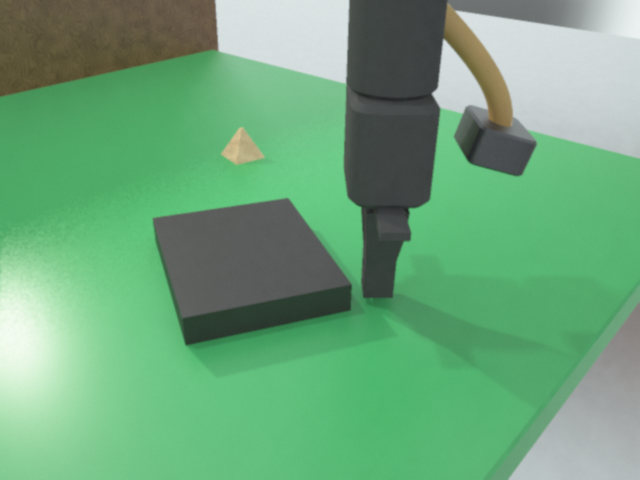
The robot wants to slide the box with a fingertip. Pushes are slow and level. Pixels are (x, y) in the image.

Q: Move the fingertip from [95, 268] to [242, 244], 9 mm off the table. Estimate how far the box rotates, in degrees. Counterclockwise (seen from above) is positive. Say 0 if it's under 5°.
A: -30
